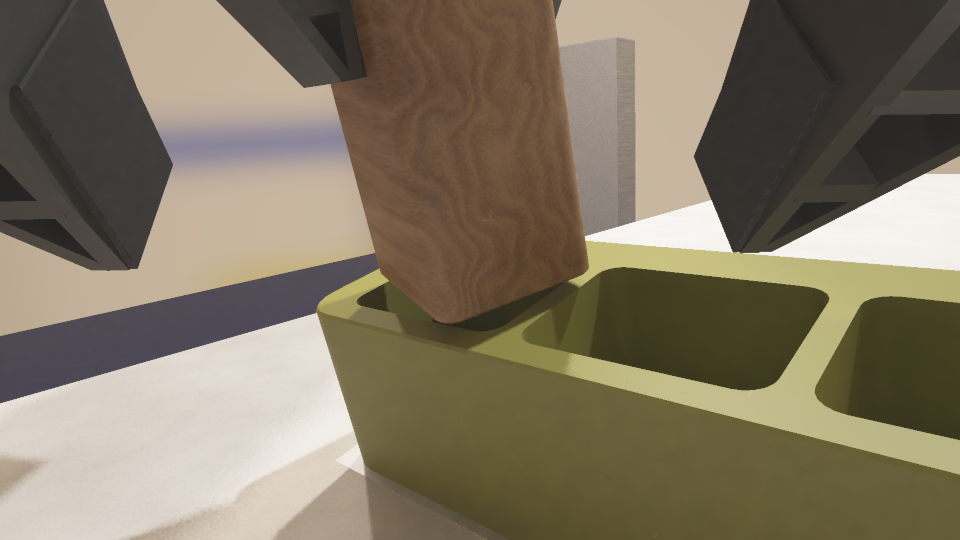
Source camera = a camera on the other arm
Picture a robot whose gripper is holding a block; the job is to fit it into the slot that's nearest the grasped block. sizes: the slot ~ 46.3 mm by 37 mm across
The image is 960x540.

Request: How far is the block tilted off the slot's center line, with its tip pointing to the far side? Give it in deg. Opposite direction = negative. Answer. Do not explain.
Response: 0

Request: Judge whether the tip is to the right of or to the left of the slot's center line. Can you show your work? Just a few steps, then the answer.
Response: Tip at (477, 270), slot at (467, 283)
Gap along the axis ≈ 3.7 mm
Pushed straight in, it lands at (480, 285)
Its miss has a component of 12.4 px right
Scale that way ≈ 4.22 px/mm
Offset = 12.4 / 4.22 = 2.9 mm
So: Right

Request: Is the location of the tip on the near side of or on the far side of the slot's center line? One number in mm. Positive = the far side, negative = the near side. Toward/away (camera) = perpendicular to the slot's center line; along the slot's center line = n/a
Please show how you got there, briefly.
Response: Tip at (477, 270), slot at (467, 283)
Gap along the axis ≈ 3.7 mm
Pushed straight in, it lands at (480, 285)
Its miss has a component of 4.4 px to the near side
Scale that way ≈ 1.56 px/mm
Offset = 4.4 / 1.56 = 2.8 mm
So: -2.8

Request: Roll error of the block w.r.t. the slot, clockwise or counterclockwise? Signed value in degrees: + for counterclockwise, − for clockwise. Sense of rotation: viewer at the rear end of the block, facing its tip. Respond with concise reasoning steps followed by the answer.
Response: Across its tip, its midline runs from (407, 295) to (540, 248)
Matched to the slot, that would run from (424, 302) to (521, 244)
So it's rolled about 23° clockwise
So: -23

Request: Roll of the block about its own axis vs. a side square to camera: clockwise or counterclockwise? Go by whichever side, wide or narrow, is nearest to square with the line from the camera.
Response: Counterclockwise

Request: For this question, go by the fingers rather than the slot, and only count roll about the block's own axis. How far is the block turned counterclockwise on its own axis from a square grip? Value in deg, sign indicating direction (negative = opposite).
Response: -12
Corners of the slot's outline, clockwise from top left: (347, 302), (450, 248), (591, 263), (491, 335)
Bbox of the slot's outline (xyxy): [347, 248, 591, 335]
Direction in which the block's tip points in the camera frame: [0.19, 0.92, 0.35]
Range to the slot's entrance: 14.8 cm
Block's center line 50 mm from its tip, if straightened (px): (430, 46)
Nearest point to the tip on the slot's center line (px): (463, 269)
